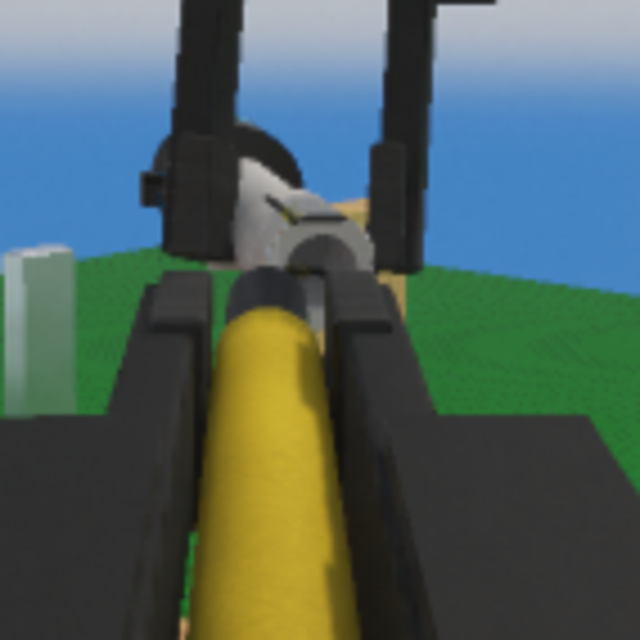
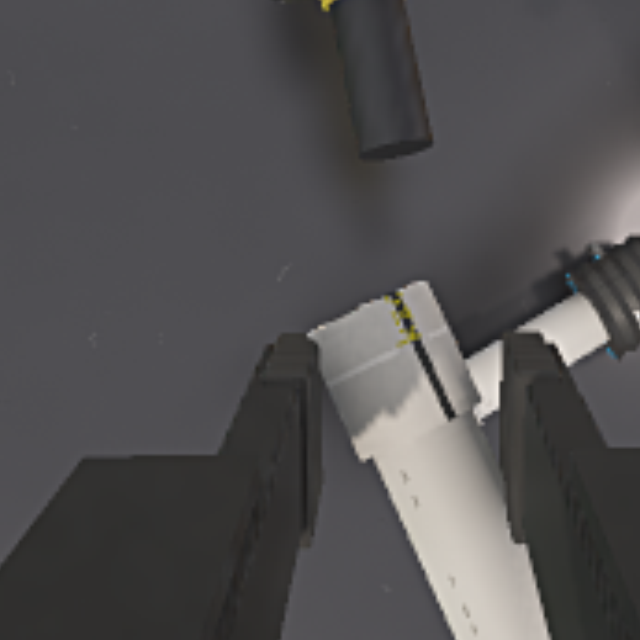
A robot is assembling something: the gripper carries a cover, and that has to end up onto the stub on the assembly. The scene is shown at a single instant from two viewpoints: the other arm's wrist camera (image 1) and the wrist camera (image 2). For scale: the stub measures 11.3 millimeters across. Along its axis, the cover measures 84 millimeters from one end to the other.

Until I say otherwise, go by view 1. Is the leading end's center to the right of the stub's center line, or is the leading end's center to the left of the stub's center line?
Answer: Right
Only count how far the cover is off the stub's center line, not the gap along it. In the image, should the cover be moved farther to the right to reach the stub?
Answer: No
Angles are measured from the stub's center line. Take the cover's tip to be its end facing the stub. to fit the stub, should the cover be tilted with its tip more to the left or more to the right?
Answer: left
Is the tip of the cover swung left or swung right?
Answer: It's swung right.
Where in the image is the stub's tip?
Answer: x=266, y=304
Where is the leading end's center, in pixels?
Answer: x=321, y=272
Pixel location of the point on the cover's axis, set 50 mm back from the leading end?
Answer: x=248, y=206
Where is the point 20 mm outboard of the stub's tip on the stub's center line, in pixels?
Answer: x=265, y=267
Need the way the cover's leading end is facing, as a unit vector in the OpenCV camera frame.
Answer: [0.30, 0.15, -0.94]
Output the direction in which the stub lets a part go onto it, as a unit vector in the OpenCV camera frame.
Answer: [0.07, 0.15, -0.99]
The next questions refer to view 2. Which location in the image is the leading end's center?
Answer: x=366, y=308
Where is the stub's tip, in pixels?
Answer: x=396, y=150
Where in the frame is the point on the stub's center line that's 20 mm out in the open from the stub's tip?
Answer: x=423, y=283
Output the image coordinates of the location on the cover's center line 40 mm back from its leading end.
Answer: x=484, y=566
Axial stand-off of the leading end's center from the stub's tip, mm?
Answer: 21.9 mm
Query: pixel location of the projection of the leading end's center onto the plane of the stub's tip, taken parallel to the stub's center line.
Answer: x=338, y=163
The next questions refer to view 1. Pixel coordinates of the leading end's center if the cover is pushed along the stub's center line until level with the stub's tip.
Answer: x=328, y=312
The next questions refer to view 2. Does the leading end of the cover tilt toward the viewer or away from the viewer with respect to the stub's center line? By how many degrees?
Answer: 0 degrees
